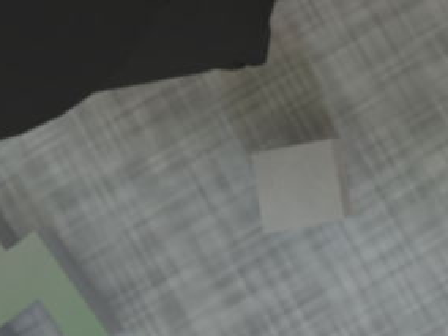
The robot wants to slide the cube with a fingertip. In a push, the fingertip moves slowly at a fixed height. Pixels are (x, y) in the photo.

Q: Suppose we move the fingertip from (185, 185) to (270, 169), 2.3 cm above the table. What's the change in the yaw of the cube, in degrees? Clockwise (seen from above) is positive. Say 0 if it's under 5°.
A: 18
